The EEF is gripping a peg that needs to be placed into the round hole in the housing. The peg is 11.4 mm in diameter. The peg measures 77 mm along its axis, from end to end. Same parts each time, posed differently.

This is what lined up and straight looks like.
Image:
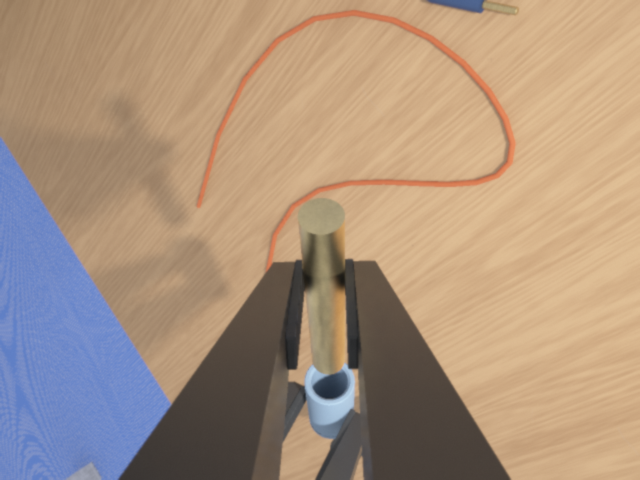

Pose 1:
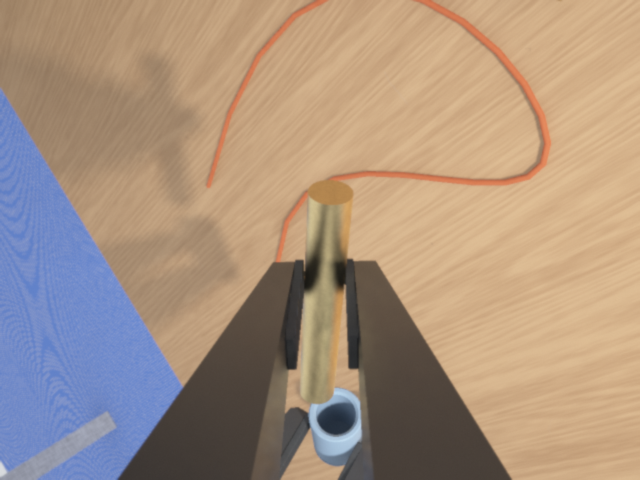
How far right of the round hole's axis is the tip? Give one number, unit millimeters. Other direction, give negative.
-5.6
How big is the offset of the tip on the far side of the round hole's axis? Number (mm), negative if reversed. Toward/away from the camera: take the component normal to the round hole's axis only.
5.0
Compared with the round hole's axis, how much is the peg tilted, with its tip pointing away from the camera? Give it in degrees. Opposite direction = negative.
-19
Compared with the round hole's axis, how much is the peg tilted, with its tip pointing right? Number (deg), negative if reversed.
-6

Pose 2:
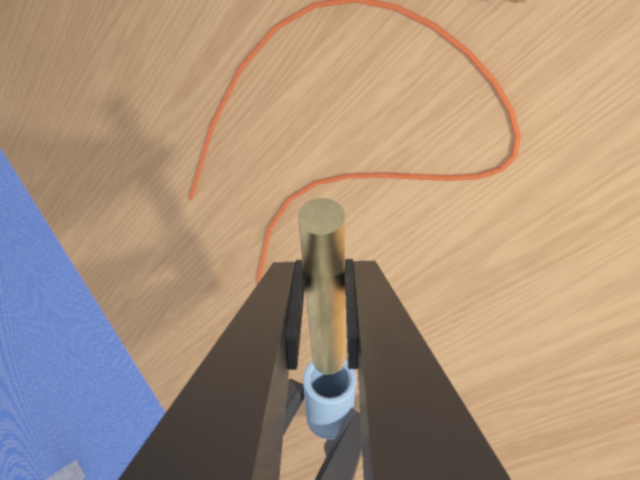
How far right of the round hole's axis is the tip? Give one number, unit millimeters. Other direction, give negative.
-0.4
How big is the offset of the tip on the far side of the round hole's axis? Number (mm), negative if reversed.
3.8
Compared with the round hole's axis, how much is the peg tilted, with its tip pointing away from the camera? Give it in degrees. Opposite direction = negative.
0
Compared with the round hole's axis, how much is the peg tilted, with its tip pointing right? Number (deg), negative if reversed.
1

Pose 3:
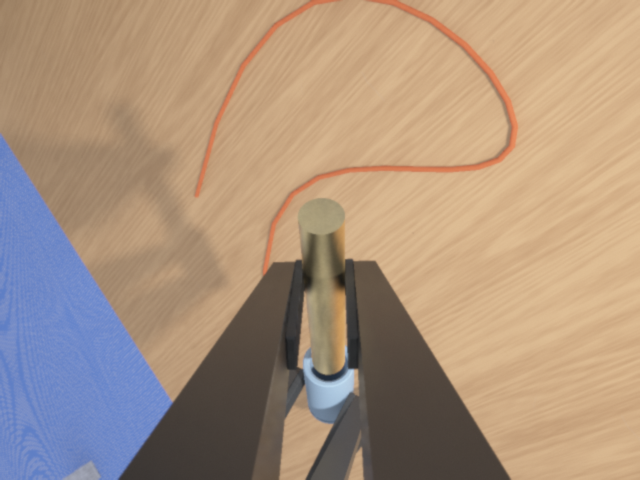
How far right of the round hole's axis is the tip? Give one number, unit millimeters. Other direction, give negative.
0.0
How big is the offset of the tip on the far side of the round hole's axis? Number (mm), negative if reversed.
-3.0
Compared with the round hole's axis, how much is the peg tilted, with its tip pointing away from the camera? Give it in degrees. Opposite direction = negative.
0
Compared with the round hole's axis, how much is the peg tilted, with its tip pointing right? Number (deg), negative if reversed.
0

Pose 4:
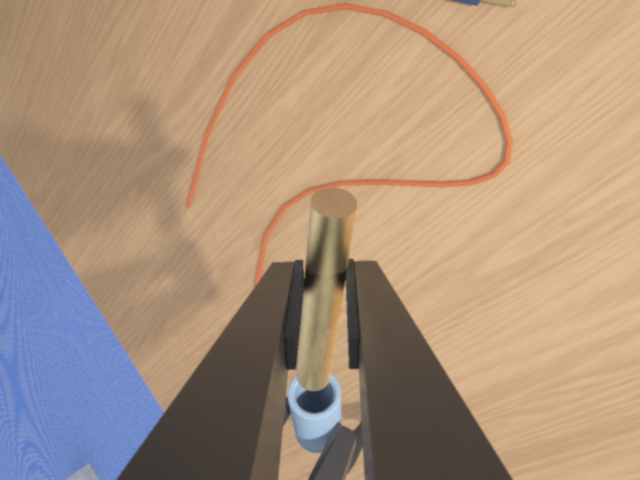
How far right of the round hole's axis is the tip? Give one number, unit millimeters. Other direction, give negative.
0.2
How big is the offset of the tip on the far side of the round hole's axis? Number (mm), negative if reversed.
1.9
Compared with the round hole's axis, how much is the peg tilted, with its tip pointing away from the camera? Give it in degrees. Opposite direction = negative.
-7
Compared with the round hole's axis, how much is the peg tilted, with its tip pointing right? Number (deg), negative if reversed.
-7
